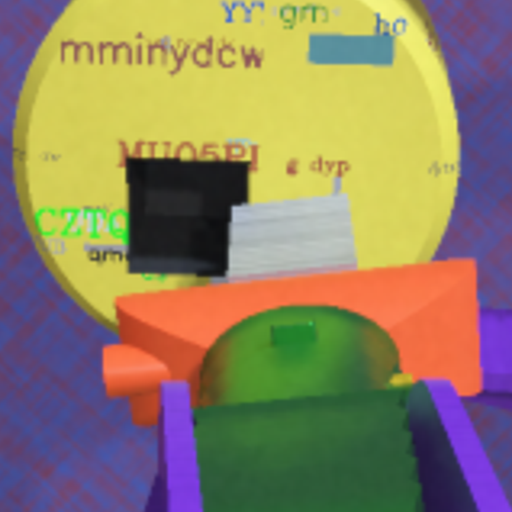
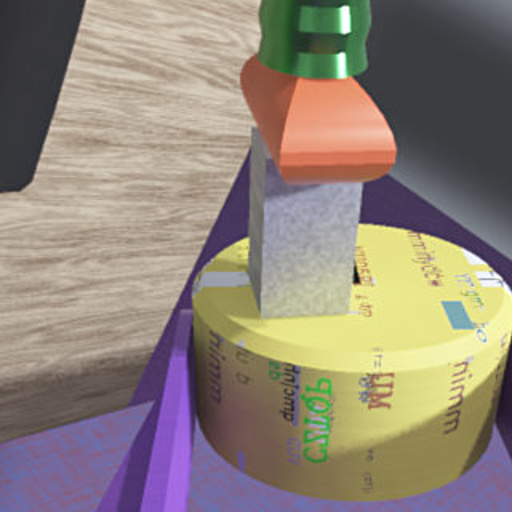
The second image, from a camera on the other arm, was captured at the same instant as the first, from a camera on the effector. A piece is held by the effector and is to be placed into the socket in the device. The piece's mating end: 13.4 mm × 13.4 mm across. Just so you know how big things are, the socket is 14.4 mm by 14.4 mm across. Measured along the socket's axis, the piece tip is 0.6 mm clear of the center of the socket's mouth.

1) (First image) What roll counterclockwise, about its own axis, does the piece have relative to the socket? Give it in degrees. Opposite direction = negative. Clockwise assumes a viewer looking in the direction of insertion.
8
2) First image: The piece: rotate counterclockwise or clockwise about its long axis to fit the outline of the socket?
Clockwise
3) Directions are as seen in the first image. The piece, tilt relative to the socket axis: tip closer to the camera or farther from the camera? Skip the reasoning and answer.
Farther
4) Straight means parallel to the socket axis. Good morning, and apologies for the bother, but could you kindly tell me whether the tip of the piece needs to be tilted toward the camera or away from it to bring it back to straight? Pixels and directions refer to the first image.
Toward
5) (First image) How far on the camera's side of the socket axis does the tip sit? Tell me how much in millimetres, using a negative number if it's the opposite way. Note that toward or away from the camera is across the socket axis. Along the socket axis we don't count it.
-1.9
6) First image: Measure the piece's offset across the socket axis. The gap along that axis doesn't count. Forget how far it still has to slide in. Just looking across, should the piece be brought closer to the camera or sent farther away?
closer
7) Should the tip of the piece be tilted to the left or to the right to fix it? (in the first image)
The tip should be tilted to the right.
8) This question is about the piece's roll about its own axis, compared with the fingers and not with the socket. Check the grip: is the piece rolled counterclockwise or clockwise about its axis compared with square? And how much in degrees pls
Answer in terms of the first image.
8° counterclockwise
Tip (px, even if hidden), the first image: (295, 252)
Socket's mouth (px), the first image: (187, 218)
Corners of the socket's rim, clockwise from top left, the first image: (126, 156), (250, 160), (246, 278), (126, 273)
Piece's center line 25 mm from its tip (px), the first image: (298, 332)
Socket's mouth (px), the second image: (313, 265)
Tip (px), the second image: (296, 295)
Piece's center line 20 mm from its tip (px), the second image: (304, 170)
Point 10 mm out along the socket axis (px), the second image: (316, 208)
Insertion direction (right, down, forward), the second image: [0.00, 0.86, 0.52]
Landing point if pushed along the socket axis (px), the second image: (296, 299)
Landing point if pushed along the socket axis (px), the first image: (295, 250)
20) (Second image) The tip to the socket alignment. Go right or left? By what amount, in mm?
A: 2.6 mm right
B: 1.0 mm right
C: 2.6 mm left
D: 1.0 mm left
A
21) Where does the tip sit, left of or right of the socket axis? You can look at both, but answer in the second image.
Left
